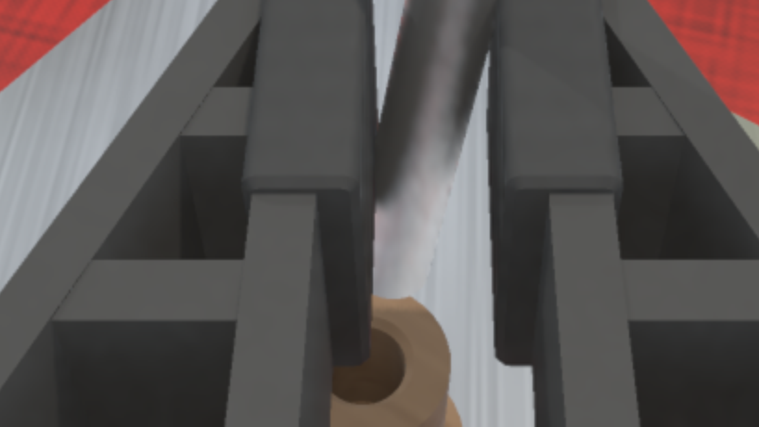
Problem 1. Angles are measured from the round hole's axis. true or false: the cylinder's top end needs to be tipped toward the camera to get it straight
true

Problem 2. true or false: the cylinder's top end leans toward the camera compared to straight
false

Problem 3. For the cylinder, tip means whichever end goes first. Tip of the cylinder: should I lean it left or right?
Right.

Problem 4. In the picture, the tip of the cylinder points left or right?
left

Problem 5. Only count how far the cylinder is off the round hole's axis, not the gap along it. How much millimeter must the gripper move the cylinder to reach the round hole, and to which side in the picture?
1.7 mm to the left

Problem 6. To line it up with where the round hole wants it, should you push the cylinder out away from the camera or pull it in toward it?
Pull in

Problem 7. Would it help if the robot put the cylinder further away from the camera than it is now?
No
